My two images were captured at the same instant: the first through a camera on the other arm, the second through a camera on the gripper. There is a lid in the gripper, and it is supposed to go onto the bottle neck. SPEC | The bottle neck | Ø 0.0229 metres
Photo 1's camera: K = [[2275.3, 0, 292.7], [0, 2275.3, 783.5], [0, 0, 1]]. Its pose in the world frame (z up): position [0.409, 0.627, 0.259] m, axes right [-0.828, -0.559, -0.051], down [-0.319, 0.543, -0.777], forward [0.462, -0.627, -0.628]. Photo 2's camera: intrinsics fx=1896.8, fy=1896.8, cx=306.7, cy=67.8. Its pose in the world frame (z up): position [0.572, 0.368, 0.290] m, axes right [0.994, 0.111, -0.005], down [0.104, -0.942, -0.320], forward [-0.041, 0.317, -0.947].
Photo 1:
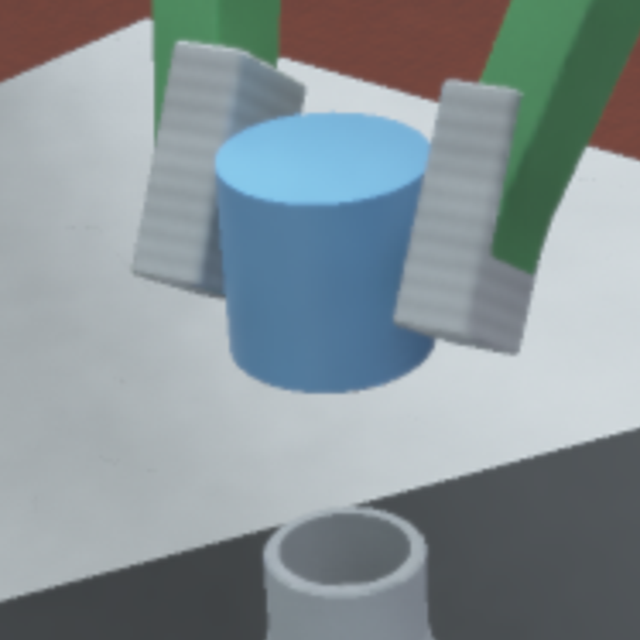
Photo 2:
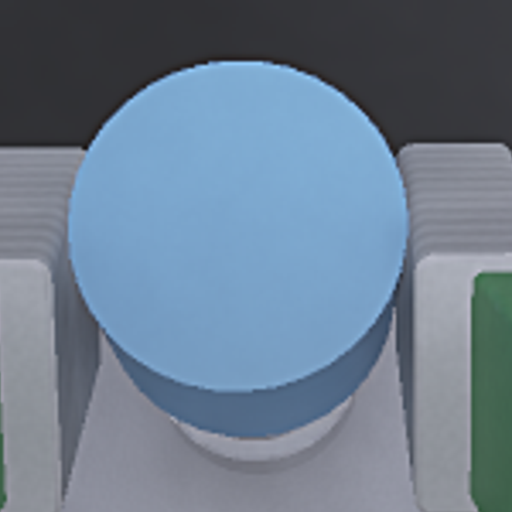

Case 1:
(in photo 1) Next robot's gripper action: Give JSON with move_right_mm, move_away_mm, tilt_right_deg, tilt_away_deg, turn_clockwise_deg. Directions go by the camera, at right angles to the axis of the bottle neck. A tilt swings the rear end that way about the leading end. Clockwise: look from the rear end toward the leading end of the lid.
{"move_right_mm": 0.4, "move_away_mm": 0.1, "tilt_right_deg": 0, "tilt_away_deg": 0, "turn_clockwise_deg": 0}
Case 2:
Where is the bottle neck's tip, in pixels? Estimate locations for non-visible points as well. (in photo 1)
[344, 548]
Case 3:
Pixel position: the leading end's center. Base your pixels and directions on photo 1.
[332, 343]
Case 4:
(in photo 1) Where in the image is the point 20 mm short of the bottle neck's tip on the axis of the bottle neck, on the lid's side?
[339, 424]
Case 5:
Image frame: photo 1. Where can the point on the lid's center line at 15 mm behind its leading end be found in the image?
[327, 238]
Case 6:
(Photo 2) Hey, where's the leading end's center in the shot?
[249, 290]
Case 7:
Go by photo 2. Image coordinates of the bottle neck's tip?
[256, 354]
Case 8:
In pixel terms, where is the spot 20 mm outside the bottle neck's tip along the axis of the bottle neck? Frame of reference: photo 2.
[249, 318]
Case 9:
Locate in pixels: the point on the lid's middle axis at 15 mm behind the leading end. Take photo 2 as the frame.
[243, 253]
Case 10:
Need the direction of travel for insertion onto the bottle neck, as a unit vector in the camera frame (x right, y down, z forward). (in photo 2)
[0.01, 0.32, 0.95]
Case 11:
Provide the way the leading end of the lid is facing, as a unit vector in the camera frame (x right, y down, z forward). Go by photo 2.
[0.01, 0.33, 0.95]
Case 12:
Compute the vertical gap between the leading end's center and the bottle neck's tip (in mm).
32
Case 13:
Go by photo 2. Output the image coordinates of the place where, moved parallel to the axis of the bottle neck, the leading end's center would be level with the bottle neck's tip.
[259, 352]
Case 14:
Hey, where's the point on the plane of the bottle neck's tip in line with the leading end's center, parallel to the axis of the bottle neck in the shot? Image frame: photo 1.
[341, 549]
